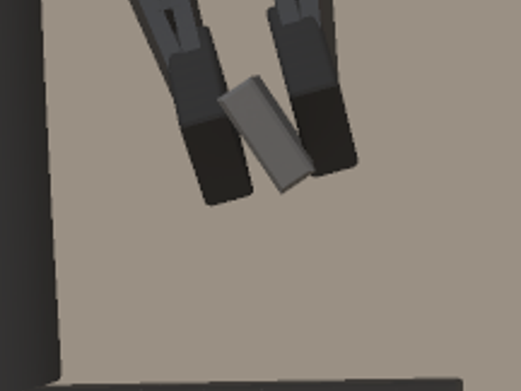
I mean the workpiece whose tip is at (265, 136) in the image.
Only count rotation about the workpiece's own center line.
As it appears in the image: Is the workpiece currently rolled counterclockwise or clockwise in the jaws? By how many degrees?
counterclockwise, 19 deg

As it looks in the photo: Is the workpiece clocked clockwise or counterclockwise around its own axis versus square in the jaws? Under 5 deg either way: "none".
counterclockwise
